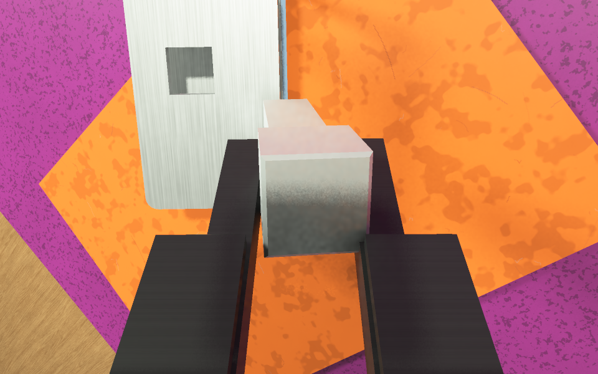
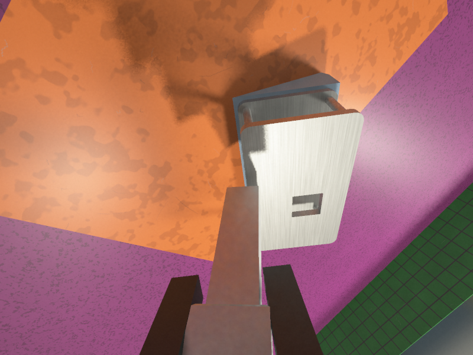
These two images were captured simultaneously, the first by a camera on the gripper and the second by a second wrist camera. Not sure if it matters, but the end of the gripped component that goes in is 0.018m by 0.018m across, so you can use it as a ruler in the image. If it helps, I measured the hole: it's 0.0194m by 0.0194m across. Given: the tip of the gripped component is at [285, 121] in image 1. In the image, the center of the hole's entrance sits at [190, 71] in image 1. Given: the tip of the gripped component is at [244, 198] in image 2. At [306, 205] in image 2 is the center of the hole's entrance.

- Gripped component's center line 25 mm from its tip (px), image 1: [290, 135]
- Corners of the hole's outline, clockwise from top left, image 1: [165, 47], [211, 46], [214, 94], [169, 94]
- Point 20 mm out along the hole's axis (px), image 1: [178, 73]
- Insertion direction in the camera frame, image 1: [0.00, -0.29, 0.96]
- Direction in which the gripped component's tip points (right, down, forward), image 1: [-0.10, -0.34, 0.94]
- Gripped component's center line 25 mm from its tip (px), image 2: [241, 231]
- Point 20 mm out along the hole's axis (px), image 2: [316, 229]
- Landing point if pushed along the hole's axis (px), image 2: [243, 189]
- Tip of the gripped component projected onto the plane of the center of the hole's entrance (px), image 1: [286, 118]
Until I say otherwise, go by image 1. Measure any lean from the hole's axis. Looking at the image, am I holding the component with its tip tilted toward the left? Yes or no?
Yes
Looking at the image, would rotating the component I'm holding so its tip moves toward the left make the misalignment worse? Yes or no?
Yes
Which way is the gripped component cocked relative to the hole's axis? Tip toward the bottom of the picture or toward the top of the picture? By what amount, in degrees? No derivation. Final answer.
3 degrees up
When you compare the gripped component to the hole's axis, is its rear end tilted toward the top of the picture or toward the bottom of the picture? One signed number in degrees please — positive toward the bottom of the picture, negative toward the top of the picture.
3
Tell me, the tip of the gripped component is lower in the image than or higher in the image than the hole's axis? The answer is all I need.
Lower
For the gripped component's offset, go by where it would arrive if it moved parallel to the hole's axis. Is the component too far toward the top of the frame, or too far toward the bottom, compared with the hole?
Too far toward the bottom
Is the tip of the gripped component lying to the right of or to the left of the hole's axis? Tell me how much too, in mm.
40 mm right
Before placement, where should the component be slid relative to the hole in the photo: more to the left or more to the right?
It should be slid more to the left.
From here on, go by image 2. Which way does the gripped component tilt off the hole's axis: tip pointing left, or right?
Right
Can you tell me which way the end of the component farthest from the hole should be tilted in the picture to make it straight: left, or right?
Right
